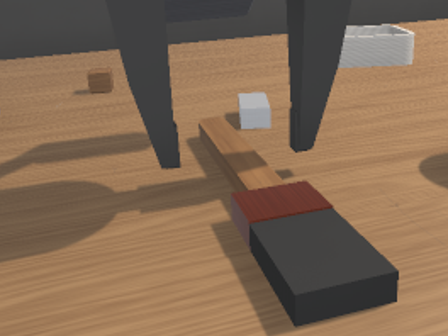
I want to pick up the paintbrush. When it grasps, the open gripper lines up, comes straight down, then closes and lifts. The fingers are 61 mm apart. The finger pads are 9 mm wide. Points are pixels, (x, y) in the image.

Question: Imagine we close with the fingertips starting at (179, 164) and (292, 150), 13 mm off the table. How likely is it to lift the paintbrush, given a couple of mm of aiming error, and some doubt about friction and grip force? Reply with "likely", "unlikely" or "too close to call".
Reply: too close to call
